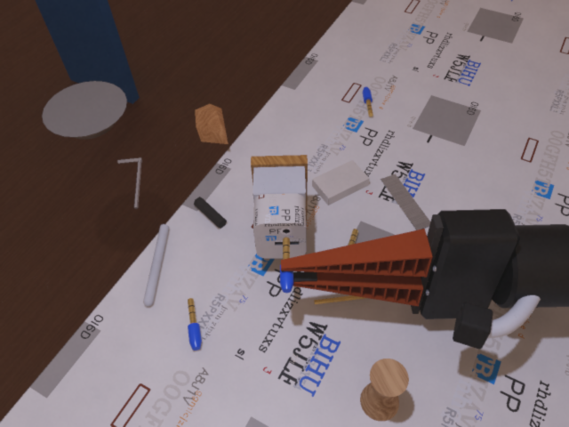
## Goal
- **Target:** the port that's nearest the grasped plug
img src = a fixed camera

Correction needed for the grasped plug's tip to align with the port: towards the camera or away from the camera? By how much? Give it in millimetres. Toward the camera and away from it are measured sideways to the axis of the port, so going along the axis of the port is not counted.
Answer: away, 0.1 mm
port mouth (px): (286, 231)
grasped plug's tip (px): (286, 238)
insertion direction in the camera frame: [-0.01, -0.80, 0.60]
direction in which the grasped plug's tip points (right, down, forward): [-0.01, -0.80, 0.60]
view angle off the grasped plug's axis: 55.5 deg
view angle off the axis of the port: 54.8 deg
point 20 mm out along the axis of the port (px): (286, 249)
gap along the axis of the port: 8.1 mm
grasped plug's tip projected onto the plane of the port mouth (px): (286, 231)
